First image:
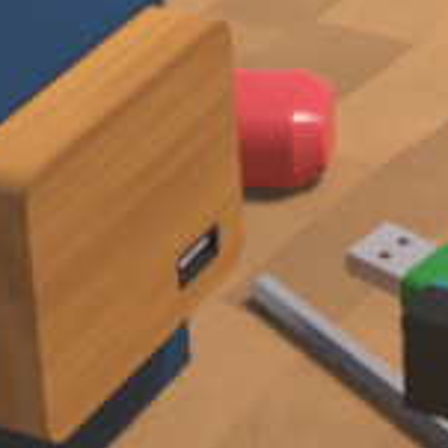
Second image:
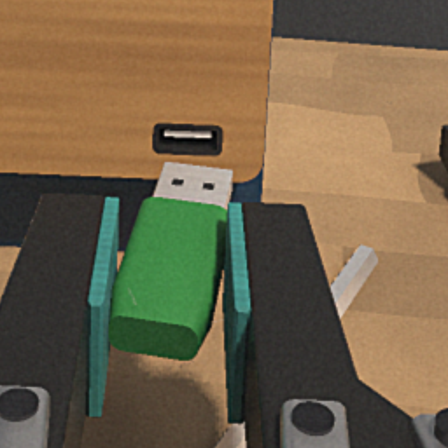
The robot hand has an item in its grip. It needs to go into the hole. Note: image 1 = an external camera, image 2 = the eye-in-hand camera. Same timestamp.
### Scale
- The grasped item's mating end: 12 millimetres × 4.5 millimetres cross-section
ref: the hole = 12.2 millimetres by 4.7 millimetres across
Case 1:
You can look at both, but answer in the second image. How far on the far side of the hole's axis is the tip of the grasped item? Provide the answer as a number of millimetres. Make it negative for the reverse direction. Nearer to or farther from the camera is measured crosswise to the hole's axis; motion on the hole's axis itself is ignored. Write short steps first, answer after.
The second image: tip at (198, 175), hole at (187, 139)
The first image: tip at (365, 246), hole at (198, 256)
Let g be the gap along the axis, d the offset away from the second image's camera, and s the offset to the right in the second image
s ≈ 2.0 mm
In the second image it looks 6.2 mm out along the axis: 0.44 g + 0.9 d - 0.01 s = 6.2
In the first image it looks 27.0 mm out along the axis: 0.89 g + 0.28 d + 0.36 s = 27.0
Solving: g = 32.3 mm, d = -8.9 mm
=> -8.9
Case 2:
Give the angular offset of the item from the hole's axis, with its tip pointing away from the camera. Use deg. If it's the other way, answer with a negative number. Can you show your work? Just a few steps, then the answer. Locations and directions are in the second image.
Tip at (198, 175)
30 mm back along its center line: (165, 294)
If it were straight, that would be at (199, 275)
The difference has a component of 21.6 px further from the camera
At about 6.02 px/mm, that's 21.6 / 6.02 = 3.6 mm
Its rear end leans asin(3.6 / 30) = 7° that way, so its tip points nearer to the camera
=> -7
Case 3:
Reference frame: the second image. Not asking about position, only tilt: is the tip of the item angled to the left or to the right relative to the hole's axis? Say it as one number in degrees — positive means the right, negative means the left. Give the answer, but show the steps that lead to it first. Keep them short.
Tip at (198, 175)
30 mm back along its center line: (165, 294)
If it were straight, that would be at (199, 275)
The difference has a component of 34.1 px to the left
At about 6.86 px/mm, that's 34.1 / 6.86 = 5.0 mm
Its rear end leans asin(5.0 / 30) = 10° that way, so its tip points to the right
=> 10
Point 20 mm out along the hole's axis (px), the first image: (299, 281)
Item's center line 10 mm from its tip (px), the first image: (414, 269)
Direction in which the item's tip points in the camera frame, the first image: [-0.78, -0.30, 0.54]
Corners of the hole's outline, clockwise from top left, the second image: (158, 128), (217, 130), (216, 151), (157, 148)
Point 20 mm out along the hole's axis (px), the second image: (187, 187)
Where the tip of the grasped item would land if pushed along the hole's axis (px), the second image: (197, 100)
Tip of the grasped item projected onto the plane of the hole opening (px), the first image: (200, 207)
